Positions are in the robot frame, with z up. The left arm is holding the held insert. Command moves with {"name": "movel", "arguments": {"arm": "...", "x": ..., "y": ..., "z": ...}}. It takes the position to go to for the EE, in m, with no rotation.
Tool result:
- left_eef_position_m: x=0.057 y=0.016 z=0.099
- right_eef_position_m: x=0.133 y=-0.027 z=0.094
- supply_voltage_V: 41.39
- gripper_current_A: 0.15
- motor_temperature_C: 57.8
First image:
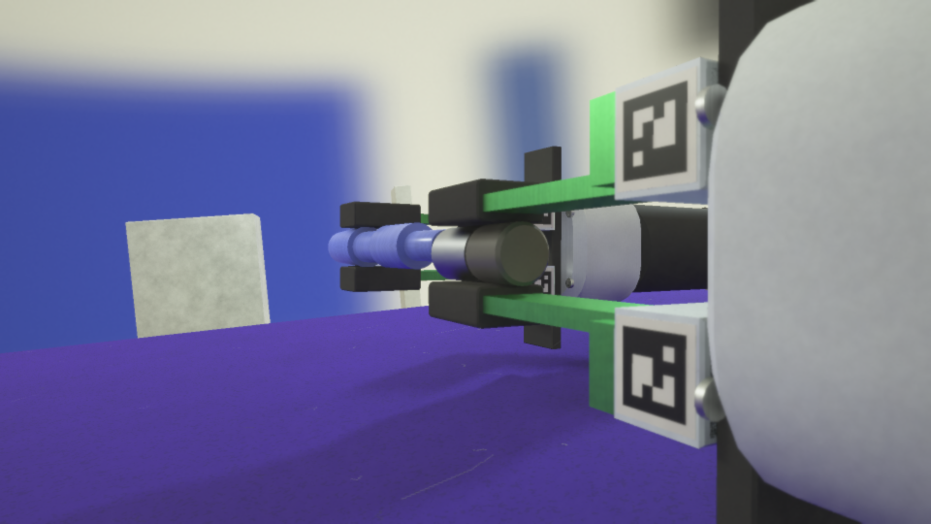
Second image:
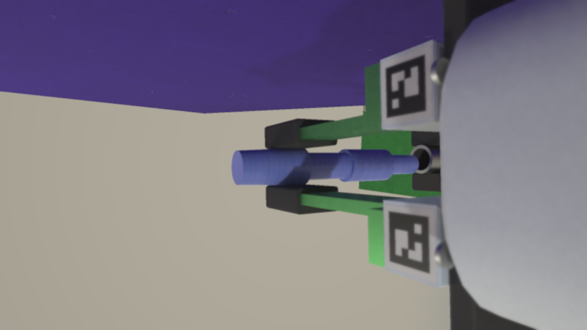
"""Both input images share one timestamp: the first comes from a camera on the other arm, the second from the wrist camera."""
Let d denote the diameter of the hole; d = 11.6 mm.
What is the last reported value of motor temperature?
57.8 C
